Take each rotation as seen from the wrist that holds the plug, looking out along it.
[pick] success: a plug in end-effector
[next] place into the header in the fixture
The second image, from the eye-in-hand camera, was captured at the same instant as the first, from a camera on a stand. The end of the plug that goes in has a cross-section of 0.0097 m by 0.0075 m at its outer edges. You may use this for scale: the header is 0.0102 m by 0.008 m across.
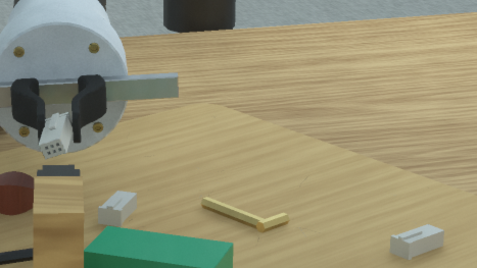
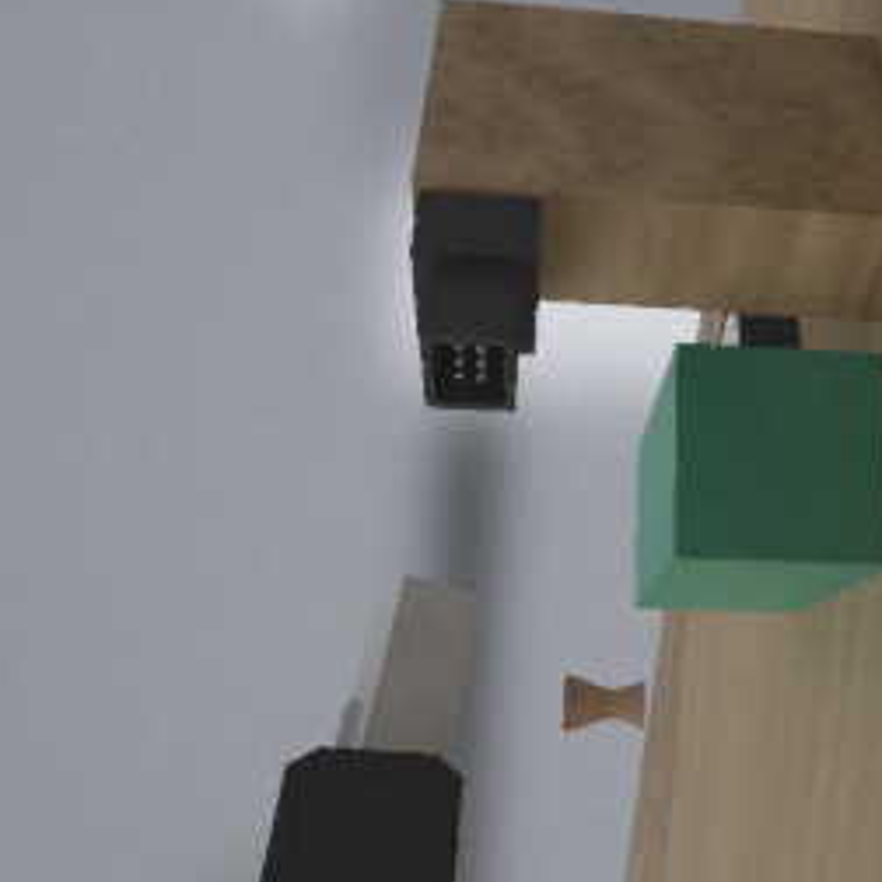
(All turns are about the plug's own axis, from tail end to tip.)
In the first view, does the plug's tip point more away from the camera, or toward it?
Toward

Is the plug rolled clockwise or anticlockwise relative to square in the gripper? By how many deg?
19.3° clockwise
